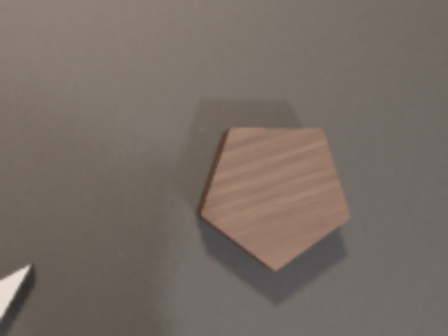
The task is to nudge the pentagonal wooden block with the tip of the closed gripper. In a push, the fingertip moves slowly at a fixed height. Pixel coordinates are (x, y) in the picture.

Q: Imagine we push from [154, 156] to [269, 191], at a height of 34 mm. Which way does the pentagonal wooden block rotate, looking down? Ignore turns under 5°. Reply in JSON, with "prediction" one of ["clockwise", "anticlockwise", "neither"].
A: {"prediction": "neither"}
